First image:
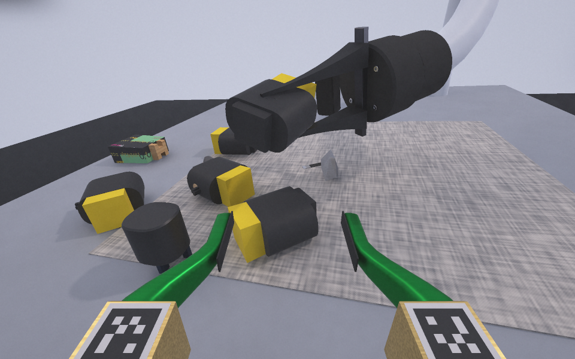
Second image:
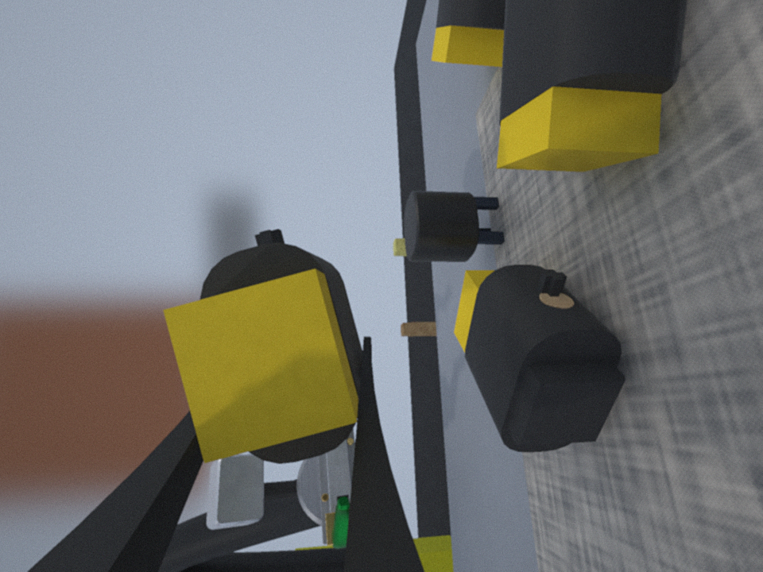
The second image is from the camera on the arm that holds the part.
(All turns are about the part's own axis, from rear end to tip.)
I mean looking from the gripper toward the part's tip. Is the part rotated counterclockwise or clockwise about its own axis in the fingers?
counterclockwise
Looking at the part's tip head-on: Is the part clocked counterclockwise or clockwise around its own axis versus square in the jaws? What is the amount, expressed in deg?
15 deg clockwise
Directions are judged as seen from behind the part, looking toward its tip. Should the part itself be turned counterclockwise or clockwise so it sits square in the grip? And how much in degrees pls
15 deg clockwise
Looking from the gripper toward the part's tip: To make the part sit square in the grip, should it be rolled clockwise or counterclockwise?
clockwise
